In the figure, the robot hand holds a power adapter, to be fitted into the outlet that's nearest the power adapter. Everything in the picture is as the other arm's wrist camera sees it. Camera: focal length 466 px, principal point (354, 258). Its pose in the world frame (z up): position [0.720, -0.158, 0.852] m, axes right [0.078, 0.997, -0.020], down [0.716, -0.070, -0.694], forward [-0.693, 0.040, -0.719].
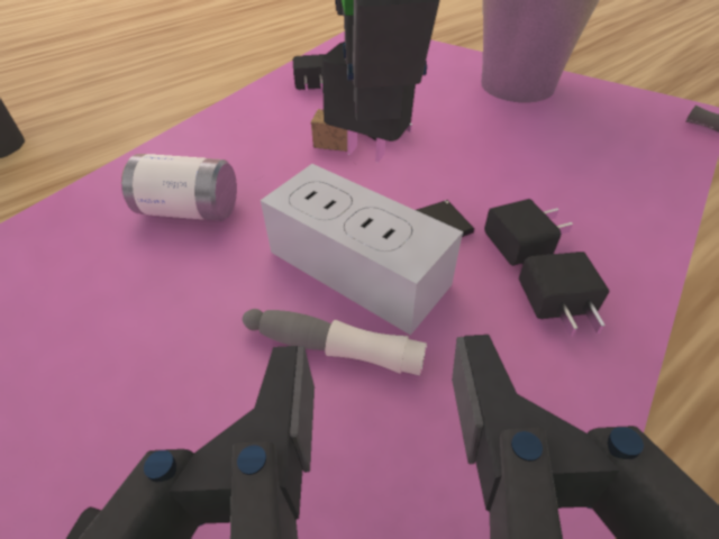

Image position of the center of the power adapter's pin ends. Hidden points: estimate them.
(365, 154)
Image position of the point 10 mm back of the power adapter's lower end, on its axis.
(366, 133)
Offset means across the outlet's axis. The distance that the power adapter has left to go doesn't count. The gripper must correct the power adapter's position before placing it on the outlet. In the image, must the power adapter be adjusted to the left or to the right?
To the right
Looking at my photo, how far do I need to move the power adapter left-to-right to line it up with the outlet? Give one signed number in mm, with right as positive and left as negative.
+5.6 mm
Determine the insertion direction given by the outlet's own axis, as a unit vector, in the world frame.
[0.00, 0.00, -1.00]
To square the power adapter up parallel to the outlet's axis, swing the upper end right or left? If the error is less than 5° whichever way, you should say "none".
none
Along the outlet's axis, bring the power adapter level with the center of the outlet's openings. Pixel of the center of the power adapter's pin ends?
(366, 223)
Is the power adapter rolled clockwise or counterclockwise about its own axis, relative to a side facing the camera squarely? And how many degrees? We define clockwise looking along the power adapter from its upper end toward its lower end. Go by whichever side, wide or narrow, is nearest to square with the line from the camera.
22° clockwise
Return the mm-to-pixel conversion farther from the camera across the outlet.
1.4
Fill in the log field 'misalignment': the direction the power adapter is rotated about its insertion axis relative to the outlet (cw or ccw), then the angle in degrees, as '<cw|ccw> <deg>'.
ccw 13
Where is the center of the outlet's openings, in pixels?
(377, 228)
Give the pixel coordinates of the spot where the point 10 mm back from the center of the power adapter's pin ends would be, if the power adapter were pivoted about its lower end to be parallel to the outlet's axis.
(365, 133)
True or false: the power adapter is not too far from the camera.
False
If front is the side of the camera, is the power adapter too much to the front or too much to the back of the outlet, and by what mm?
Too much to the back, 3.6 mm.
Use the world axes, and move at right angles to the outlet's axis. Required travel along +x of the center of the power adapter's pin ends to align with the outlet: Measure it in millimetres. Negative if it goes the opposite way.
4.2
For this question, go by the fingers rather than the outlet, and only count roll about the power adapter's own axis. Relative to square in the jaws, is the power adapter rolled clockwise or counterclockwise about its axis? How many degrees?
30° clockwise
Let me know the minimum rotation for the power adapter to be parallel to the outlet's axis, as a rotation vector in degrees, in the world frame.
[2, 0, 0]
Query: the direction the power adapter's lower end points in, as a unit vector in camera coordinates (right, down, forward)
[-0.02, 0.69, 0.72]
